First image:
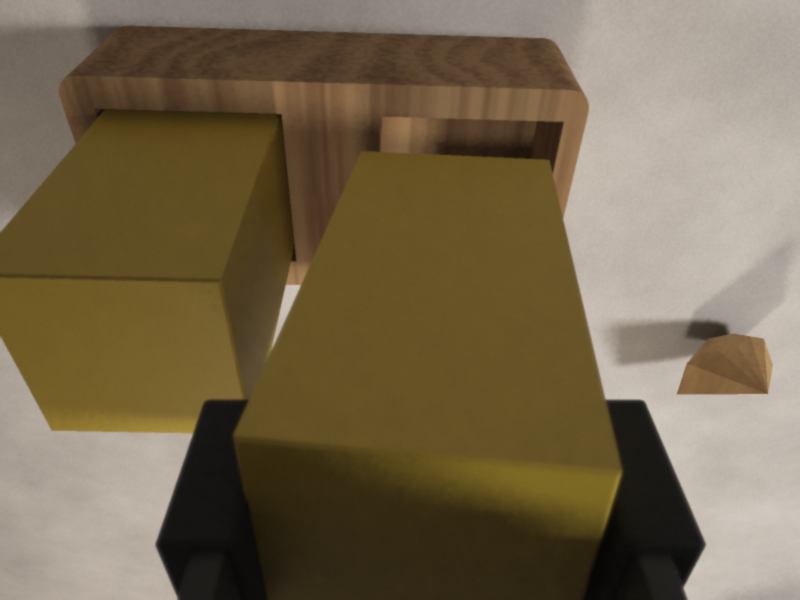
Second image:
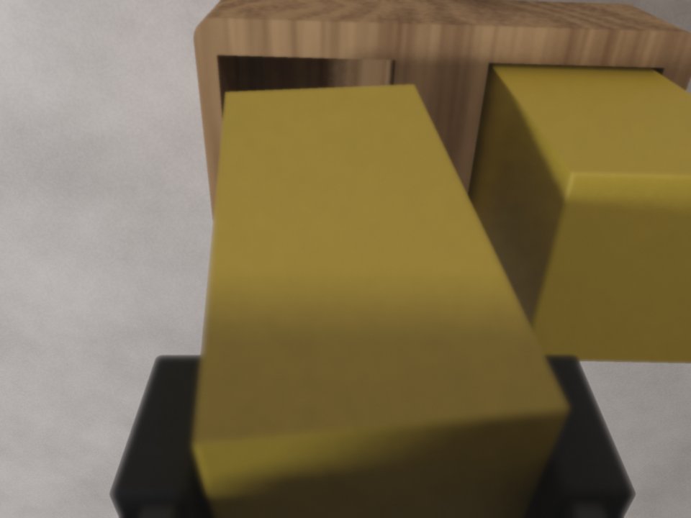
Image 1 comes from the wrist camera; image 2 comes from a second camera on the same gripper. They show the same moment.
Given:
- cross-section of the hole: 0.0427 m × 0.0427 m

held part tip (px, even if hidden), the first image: (449, 237)
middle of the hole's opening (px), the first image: (463, 198)
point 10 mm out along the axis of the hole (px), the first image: (466, 220)
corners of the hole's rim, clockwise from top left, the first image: (379, 116), (564, 121), (533, 267), (378, 263)
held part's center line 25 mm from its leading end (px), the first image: (443, 296)
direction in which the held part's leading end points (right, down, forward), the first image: [0.11, -0.56, 0.82]
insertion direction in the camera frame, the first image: [0.00, -0.65, 0.76]
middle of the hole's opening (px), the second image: (306, 141)
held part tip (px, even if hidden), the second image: (322, 168)
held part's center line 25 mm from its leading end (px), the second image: (332, 233)
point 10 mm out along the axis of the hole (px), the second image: (304, 157)
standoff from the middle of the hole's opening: 16.8 mm
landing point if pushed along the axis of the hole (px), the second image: (324, 141)
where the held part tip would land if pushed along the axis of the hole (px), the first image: (445, 199)
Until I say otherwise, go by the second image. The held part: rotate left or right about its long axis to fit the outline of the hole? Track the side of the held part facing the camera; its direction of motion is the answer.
right
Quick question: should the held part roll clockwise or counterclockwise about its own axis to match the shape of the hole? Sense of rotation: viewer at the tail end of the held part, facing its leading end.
clockwise
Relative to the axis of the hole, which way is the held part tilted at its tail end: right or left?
right
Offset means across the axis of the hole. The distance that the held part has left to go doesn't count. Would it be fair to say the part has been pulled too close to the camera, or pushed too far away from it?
pulled
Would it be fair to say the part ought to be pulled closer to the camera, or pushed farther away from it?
pushed
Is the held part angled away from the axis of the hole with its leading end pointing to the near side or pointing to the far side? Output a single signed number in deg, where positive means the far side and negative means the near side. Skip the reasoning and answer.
-6
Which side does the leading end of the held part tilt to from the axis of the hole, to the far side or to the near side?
near side
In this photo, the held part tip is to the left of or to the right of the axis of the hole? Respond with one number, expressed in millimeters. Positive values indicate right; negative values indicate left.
4.4
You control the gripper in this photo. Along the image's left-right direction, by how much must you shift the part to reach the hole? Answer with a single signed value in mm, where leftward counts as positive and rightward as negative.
+4.4 mm
